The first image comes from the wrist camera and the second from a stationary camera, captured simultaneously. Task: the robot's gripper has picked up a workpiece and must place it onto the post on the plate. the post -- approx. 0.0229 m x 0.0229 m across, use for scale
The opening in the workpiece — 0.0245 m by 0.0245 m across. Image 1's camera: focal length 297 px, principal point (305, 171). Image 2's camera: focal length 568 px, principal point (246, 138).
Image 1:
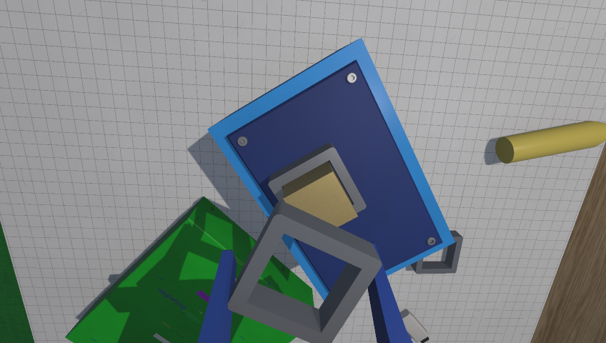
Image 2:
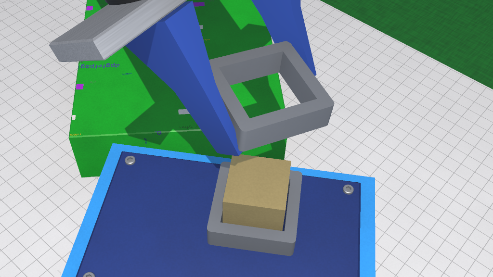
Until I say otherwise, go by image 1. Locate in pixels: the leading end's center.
(303, 265)
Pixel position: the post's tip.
(321, 207)
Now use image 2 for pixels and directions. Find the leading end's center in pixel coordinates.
(263, 103)
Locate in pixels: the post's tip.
(258, 180)
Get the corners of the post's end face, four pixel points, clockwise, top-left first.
(232, 153), (291, 160), (285, 210), (222, 201)
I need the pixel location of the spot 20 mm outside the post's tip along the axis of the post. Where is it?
(260, 146)
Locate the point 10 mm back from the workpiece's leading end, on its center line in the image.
(267, 83)
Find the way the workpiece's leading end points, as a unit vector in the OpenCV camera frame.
[-0.09, 0.64, 0.76]
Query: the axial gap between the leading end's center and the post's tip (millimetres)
30.5
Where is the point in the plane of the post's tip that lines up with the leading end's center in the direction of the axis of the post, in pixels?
(259, 158)
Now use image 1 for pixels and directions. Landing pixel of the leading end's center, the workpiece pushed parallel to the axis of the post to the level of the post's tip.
(299, 221)
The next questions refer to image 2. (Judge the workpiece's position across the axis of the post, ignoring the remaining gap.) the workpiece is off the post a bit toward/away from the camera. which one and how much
away, 10.6 mm
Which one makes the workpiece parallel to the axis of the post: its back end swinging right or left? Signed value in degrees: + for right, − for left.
-3
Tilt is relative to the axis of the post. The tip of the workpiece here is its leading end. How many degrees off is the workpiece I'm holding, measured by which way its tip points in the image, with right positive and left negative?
-3°
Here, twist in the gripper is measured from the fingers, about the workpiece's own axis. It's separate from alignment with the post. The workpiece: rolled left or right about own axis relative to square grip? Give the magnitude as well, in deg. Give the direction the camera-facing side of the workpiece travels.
29° left
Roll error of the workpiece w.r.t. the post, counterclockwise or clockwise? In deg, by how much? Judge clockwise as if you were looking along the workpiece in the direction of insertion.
33° counterclockwise
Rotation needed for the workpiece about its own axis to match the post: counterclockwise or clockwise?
clockwise
